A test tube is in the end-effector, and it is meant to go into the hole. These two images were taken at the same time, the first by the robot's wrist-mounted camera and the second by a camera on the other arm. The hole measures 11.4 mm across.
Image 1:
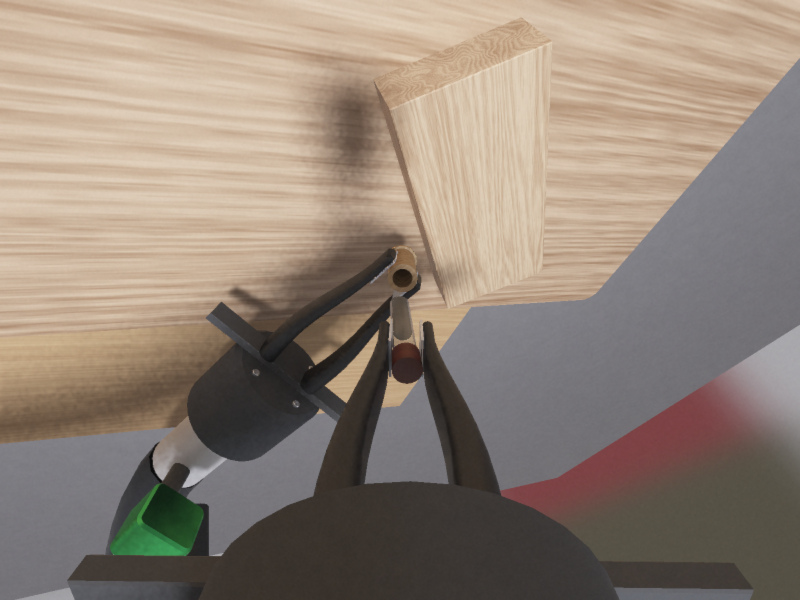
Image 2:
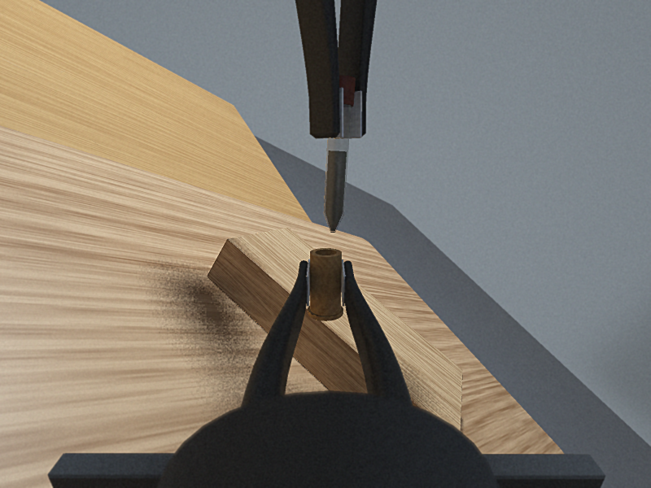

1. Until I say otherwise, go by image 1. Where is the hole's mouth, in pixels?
(402, 278)

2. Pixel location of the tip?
(398, 297)

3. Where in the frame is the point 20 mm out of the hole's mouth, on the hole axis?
(403, 291)

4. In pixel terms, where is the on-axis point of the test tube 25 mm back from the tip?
(401, 318)

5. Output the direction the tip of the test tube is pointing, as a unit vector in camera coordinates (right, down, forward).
[-0.05, -0.41, 0.91]

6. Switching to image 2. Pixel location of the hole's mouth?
(325, 252)

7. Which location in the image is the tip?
(332, 232)

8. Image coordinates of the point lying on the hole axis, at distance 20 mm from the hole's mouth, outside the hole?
(326, 215)

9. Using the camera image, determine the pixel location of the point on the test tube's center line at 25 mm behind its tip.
(335, 181)

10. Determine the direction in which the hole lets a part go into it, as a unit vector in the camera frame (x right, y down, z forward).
[-0.01, 0.97, 0.26]

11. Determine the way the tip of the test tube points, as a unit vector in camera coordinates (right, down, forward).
[-0.05, 0.97, 0.25]

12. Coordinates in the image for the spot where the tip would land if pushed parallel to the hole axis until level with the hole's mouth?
(332, 255)

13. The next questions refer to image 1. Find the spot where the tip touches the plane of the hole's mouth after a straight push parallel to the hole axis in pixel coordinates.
(398, 289)

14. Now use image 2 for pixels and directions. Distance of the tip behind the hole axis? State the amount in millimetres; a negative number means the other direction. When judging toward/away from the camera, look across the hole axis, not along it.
-6

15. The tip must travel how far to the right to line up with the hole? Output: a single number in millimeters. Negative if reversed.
-3

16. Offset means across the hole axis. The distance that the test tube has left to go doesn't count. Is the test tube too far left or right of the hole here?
right

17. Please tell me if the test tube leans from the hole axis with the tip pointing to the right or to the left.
Left

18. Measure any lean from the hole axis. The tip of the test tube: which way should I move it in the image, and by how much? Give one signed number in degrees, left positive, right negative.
-2.6°

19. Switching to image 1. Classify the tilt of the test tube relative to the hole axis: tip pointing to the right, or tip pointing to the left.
Left
